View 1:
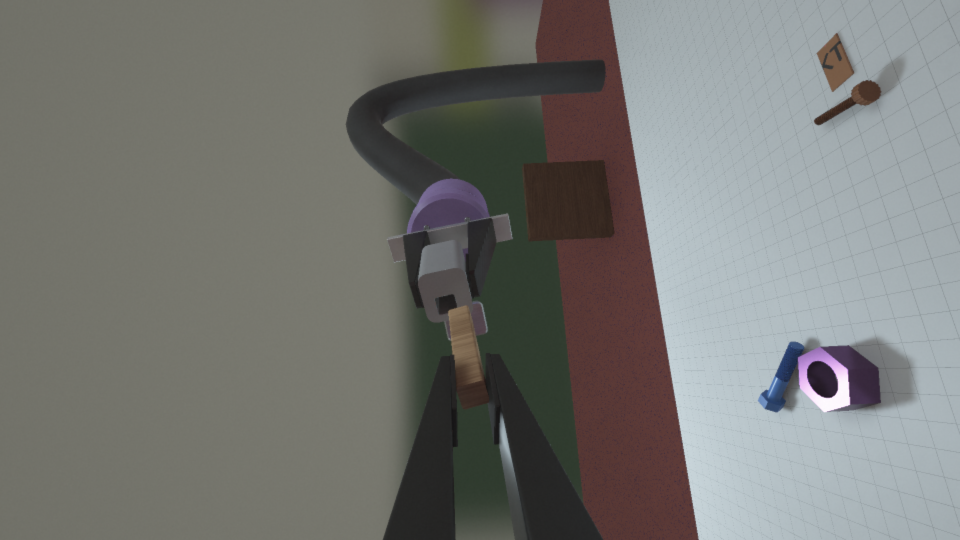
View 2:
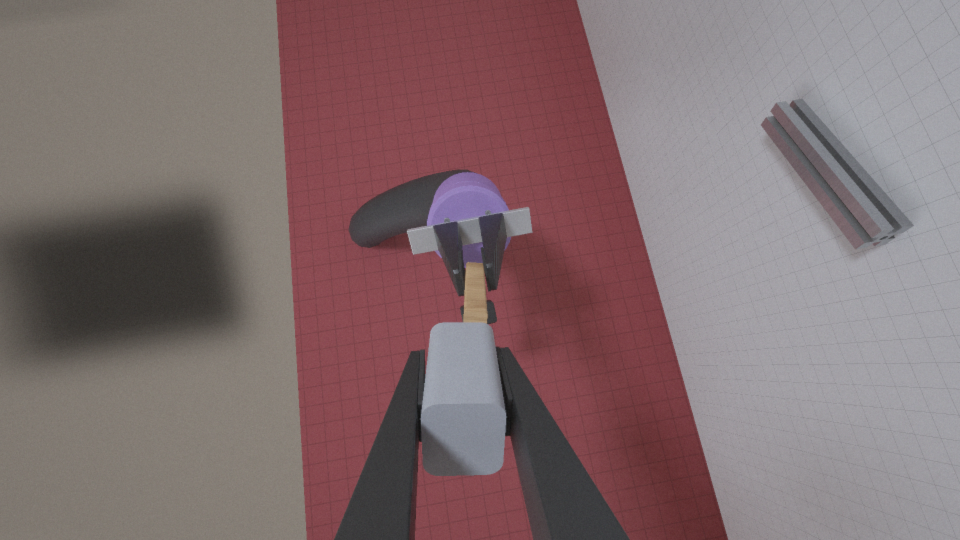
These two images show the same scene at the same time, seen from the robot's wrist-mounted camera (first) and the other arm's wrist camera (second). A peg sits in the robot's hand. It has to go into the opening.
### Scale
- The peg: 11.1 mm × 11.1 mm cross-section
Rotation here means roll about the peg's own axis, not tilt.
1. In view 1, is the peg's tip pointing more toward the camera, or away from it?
Away
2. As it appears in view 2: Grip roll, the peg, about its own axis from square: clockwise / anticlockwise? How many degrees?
Clockwise, 15°
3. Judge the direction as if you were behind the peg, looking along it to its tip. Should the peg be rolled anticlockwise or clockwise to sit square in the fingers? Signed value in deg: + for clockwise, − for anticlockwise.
15
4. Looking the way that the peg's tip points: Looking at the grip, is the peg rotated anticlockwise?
Yes
